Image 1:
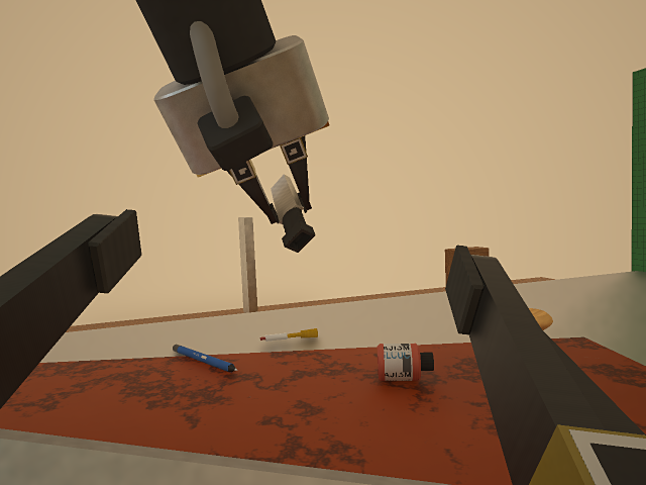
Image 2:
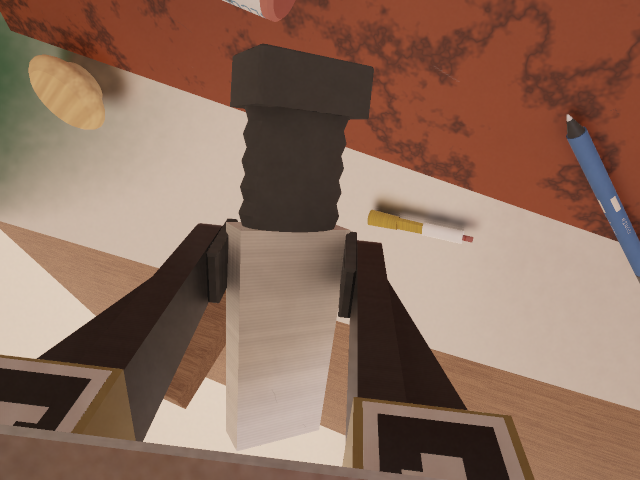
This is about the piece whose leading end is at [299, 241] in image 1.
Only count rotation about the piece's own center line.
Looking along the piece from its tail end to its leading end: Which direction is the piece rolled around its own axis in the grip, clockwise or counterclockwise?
Clockwise
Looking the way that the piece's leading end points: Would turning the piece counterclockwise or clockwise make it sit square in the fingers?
Counterclockwise
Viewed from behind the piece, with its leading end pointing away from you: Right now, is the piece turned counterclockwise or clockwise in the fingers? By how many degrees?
31.8° clockwise
